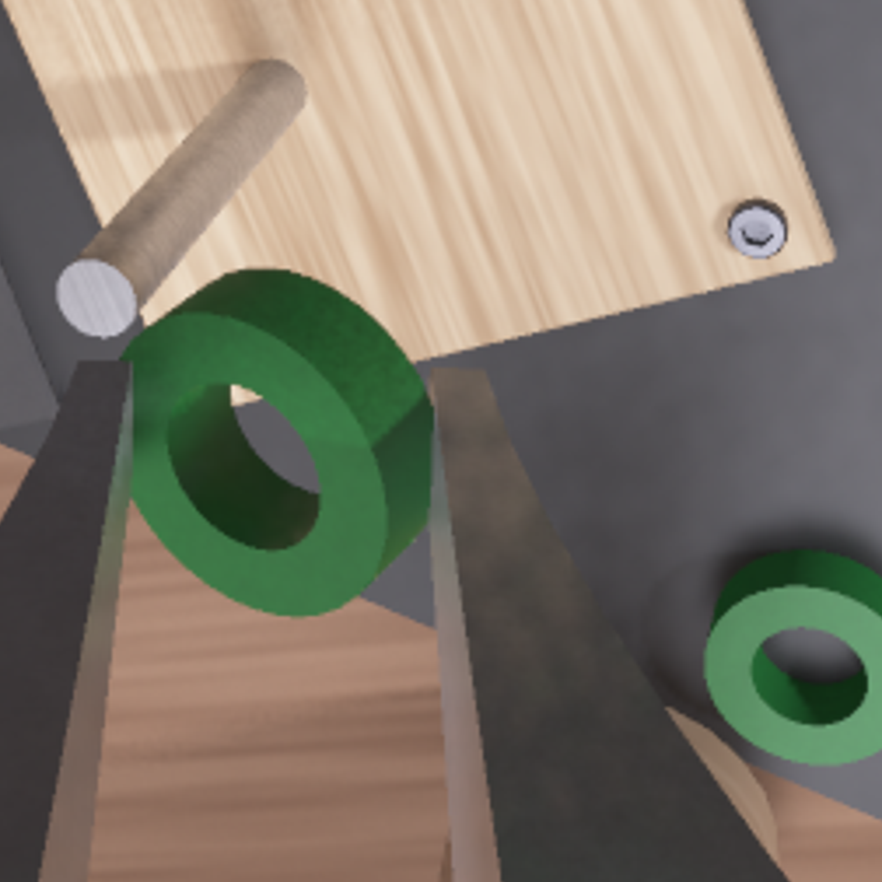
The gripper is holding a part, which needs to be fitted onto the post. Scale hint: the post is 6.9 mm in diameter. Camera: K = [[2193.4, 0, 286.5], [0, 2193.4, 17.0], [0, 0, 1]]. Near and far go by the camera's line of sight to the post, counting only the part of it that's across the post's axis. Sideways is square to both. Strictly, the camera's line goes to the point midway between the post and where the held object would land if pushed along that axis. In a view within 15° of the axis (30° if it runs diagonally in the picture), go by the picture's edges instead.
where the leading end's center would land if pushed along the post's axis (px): (415, 227)
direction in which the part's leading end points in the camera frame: [0.55, -0.33, 0.77]
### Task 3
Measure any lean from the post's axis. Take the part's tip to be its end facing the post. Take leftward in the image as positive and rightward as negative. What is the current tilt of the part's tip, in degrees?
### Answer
-12°
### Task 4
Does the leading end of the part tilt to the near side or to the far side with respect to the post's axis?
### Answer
near side
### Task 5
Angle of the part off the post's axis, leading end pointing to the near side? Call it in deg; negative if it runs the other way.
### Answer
12
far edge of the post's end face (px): (76, 327)
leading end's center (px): (304, 414)
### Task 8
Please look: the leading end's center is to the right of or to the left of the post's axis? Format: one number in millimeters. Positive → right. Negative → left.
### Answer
17
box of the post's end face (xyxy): [57, 260, 135, 336]
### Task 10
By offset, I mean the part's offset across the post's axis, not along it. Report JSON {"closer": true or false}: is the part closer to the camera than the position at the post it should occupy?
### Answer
{"closer": true}
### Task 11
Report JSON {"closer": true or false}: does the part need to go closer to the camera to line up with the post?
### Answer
{"closer": false}
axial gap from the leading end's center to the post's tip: 30 mm
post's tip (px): (96, 298)
